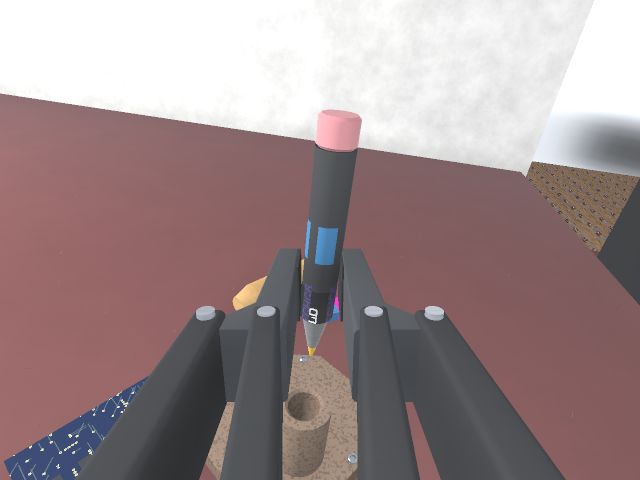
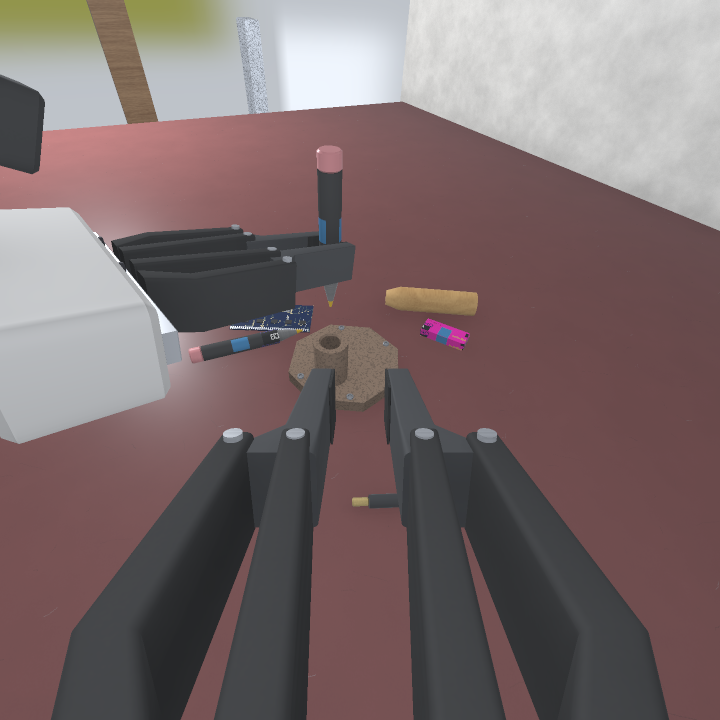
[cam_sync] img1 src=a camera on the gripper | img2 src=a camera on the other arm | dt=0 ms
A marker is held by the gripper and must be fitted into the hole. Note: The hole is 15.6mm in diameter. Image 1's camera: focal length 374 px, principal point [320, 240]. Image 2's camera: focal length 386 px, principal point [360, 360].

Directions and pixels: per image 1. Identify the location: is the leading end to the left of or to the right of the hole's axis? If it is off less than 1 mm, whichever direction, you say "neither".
neither
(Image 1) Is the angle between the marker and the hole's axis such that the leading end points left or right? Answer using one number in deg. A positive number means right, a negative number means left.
0
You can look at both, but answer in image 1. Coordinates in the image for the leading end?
[311, 354]
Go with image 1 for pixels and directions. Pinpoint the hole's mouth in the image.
[304, 404]
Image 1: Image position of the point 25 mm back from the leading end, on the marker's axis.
[316, 309]
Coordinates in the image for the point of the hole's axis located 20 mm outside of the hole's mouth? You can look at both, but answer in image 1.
[307, 375]
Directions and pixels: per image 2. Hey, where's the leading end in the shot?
[330, 306]
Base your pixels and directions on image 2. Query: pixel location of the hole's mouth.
[330, 341]
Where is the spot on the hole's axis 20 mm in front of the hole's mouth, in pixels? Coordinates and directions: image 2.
[330, 320]
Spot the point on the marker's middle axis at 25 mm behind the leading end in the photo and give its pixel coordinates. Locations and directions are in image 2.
[330, 275]
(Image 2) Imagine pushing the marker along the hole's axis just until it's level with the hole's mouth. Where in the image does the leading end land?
[331, 341]
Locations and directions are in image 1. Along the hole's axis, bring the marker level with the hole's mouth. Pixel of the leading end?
[305, 403]
